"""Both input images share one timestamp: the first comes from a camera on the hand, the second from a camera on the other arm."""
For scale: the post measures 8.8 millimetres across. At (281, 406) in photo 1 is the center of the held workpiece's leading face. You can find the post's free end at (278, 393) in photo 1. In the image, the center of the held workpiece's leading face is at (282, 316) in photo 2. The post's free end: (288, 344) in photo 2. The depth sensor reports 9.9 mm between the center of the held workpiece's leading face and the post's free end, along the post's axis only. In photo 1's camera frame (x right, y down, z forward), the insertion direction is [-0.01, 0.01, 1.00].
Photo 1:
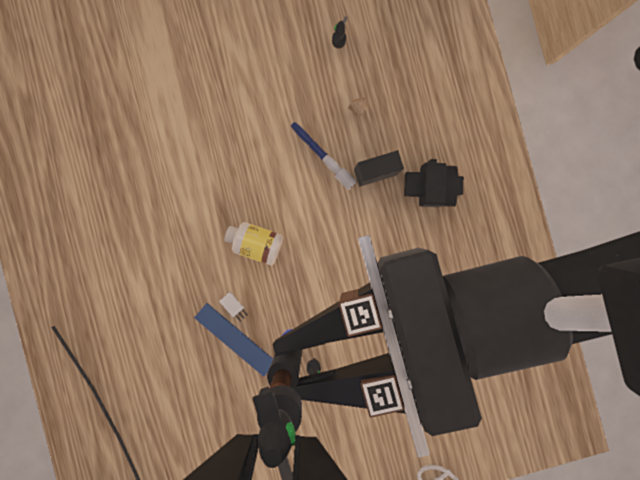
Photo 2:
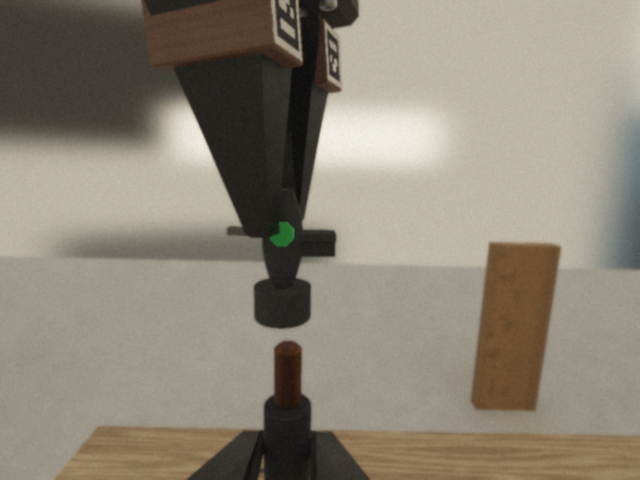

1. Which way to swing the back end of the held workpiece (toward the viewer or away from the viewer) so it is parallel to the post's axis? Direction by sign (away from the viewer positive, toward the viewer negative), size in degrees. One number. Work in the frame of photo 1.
1
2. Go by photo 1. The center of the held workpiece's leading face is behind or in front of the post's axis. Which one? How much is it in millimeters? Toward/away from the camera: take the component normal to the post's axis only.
0.5 mm behind
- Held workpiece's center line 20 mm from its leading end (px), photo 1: (277, 429)
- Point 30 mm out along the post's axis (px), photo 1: (269, 427)
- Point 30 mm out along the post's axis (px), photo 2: (288, 250)
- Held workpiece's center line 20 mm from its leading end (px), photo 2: (282, 252)
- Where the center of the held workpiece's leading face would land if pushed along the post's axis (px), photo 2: (282, 347)
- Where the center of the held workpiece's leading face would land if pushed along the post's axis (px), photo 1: (283, 396)
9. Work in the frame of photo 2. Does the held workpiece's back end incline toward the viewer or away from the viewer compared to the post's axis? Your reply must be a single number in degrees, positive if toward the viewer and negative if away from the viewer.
1
